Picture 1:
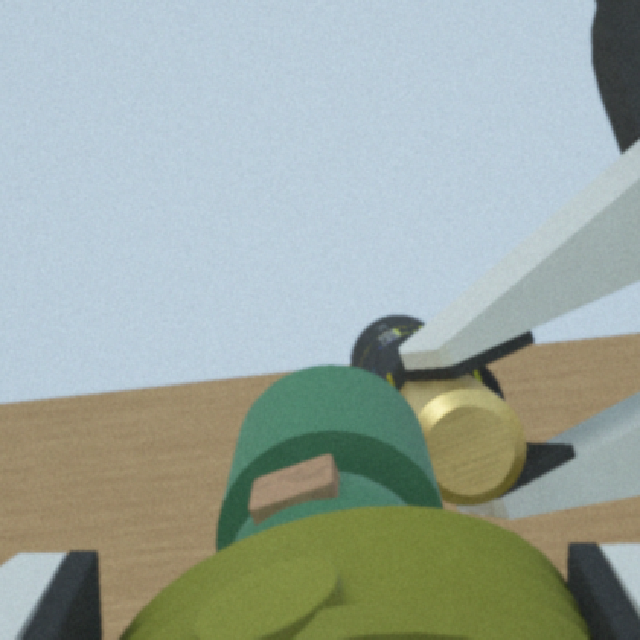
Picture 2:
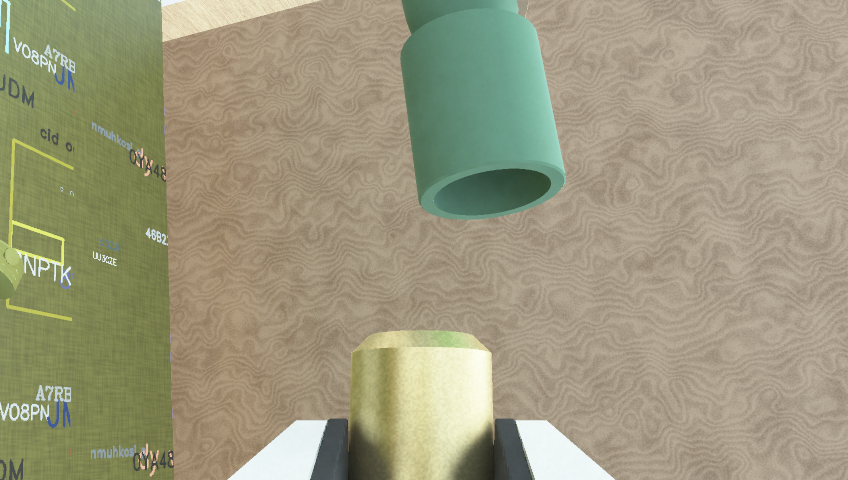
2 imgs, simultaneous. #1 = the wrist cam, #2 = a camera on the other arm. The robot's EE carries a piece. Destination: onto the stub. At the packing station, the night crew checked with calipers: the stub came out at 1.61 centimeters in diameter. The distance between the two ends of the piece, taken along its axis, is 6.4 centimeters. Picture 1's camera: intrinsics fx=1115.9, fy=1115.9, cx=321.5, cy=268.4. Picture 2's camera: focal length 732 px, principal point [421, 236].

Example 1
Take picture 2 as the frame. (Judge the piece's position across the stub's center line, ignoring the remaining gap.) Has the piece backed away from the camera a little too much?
Yes
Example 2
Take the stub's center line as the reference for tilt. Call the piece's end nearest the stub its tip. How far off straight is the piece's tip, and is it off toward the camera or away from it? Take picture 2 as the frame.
4°, toward the camera
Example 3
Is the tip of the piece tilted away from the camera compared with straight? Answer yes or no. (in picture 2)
no
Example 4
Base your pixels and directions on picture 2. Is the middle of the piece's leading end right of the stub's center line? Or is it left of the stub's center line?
Right
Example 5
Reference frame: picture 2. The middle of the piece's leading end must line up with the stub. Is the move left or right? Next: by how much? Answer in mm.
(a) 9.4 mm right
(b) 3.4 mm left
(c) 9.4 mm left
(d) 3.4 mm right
c
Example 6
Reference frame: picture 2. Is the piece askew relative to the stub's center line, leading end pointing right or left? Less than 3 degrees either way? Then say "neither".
Right
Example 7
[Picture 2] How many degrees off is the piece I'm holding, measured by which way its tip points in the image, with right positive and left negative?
7°
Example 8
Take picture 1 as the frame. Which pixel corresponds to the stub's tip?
[469, 450]
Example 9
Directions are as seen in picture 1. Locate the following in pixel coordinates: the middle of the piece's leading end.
[331, 455]
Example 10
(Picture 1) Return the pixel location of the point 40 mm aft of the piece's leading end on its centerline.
[333, 625]
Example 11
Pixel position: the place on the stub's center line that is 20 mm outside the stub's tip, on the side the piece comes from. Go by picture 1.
[496, 483]
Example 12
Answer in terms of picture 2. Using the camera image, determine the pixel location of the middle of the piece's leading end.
[492, 193]
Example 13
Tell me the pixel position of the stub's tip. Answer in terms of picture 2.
[421, 336]
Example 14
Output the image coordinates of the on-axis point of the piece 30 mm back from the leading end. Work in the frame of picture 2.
[463, 19]
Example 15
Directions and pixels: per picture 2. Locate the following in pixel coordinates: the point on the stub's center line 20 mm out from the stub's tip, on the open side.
[421, 173]
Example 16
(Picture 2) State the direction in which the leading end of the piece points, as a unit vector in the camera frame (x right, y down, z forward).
[0.12, 0.94, -0.32]
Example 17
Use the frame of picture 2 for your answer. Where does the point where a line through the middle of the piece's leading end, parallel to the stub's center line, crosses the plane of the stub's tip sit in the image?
[496, 351]
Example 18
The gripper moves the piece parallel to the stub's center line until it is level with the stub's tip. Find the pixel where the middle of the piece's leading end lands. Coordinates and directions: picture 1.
[325, 422]
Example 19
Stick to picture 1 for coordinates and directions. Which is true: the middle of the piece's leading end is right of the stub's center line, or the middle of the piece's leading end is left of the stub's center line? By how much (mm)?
Left, 19.4 mm
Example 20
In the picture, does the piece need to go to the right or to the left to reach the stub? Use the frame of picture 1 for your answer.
It needs to go to the right.
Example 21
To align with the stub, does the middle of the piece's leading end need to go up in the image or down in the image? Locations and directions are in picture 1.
Down
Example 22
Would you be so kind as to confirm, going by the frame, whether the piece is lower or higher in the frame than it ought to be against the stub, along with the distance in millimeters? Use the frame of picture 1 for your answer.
Higher, 3.9 mm
